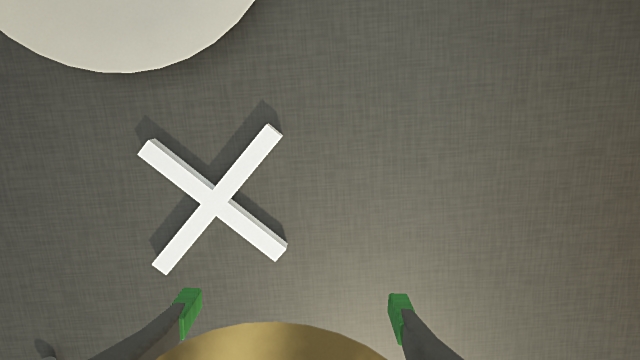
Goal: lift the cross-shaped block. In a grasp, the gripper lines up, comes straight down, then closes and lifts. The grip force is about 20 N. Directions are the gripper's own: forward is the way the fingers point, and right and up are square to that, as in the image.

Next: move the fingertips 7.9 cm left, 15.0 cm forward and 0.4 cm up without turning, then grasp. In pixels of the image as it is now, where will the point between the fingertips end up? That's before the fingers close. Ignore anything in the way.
(214, 200)

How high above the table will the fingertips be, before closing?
0.8 cm

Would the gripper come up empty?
No.

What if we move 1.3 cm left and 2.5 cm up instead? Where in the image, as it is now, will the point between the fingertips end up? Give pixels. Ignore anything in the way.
(266, 249)

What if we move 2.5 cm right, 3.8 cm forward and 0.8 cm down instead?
(343, 277)

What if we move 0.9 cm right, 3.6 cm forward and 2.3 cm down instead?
(314, 303)

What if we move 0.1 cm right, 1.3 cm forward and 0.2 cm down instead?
(299, 288)
